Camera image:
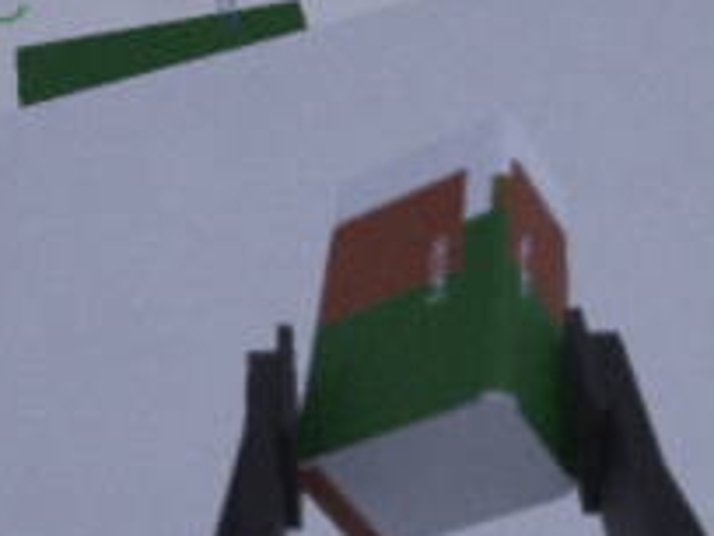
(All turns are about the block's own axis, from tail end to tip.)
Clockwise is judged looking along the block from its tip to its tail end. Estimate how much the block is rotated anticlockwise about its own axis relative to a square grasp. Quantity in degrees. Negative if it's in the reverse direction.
-30

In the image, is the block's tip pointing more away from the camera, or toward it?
Away
